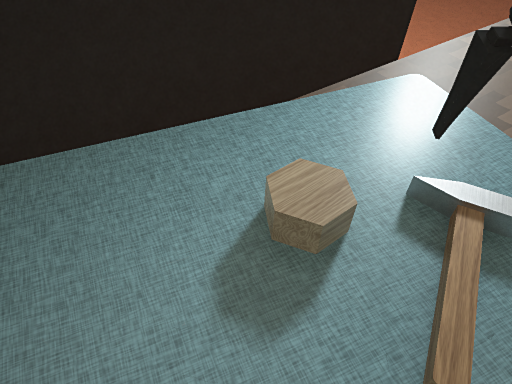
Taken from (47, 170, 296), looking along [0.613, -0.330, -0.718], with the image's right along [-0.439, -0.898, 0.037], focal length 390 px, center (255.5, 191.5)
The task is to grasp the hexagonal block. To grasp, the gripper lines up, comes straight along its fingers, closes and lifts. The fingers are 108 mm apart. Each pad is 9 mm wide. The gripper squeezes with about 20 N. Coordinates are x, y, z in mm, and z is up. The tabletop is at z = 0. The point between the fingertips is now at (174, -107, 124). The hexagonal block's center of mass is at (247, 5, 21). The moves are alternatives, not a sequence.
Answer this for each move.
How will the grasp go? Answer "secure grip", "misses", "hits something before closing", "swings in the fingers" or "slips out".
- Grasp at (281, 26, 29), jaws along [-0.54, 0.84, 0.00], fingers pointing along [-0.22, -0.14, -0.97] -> slips out
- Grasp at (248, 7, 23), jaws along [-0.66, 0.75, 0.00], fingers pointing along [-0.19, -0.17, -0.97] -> secure grip
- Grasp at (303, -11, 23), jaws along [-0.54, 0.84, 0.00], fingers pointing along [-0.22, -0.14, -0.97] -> hits something before closing
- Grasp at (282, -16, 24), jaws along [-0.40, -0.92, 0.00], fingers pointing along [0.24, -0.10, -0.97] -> slips out
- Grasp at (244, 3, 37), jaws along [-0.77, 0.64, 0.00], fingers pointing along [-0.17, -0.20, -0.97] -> secure grip
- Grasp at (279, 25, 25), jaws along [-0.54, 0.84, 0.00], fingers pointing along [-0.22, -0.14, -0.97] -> slips out
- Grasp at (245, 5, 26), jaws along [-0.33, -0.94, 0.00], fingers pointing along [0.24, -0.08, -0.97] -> secure grip
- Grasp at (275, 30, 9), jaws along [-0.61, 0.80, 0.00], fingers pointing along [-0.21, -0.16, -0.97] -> slips out
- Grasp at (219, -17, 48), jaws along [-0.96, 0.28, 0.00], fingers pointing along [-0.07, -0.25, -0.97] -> misses
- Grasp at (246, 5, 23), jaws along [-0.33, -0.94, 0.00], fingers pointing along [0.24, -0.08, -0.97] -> secure grip
